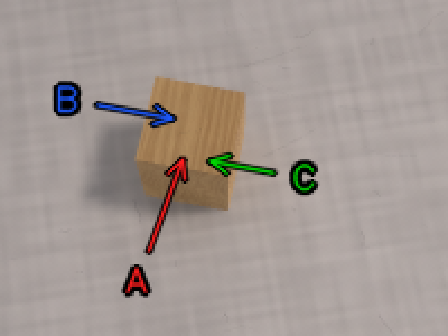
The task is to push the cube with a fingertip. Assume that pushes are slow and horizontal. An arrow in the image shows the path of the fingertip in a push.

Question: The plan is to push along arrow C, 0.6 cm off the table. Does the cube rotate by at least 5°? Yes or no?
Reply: No
